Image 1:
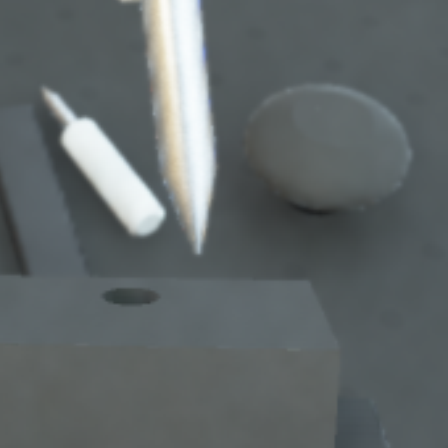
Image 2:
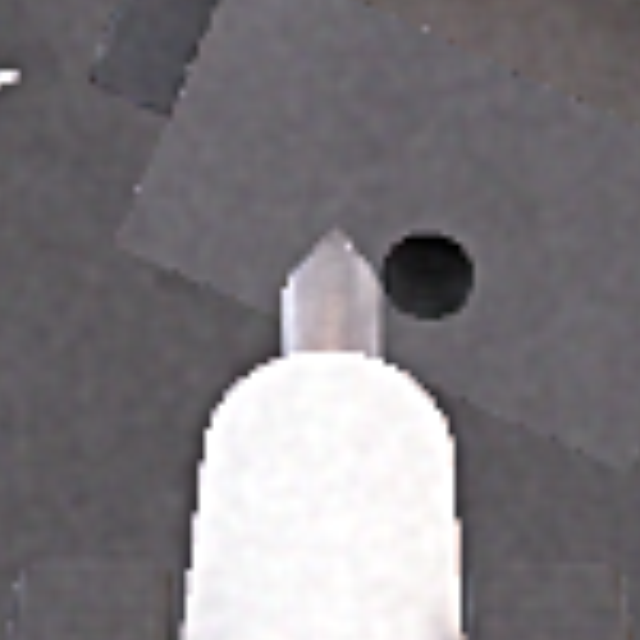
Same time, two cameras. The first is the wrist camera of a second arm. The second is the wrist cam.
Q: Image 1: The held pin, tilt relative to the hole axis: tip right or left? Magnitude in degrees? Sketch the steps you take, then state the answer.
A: Tip at [197, 253]
20 mm back along its center line: [176, 58]
If it were straight, that would be at [202, 57]
The difference has a component of 25.6 px left
At about 10.14 px/mm, that's 25.6 / 10.14 = 2.5 mm
Its back end leans asin(2.5 / 20) = 7° that way, so its tip points right
So: 7 deg right
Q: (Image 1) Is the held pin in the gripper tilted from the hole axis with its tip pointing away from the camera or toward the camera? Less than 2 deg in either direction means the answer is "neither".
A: toward
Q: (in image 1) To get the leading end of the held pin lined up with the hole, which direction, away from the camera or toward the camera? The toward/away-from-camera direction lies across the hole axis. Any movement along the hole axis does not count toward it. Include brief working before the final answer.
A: Image 1: tip at [197, 253], hole at [130, 296]
Image 2: tip at [335, 234], hole at [427, 276]
Let g be the gap along the axis, d the offset away from image 1's camera, and s the offset to the right in image 1
s ≈ 6.9 mm
In image 1 it looks 4.4 mm out along the axis: 0.95 g + 0.3 d - 0.01 s = 4.4
In image 2 it looks -1.5 mm out along the axis: 0.33 g + 0.92 d - 0.22 s = -1.5
Solving: g = 5.3 mm, d = -1.9 mm
So: away
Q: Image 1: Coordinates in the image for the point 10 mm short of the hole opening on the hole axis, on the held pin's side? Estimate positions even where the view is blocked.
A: [131, 204]
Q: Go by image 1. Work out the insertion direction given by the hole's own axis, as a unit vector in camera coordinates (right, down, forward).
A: [-0.01, 0.97, 0.26]
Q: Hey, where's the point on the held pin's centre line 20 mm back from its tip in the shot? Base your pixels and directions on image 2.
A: [330, 386]
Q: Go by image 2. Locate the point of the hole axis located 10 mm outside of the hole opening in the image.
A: [417, 329]
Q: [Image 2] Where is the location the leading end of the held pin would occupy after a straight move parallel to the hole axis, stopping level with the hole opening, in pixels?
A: [343, 209]
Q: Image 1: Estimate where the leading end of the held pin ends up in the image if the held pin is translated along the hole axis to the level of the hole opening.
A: [196, 302]
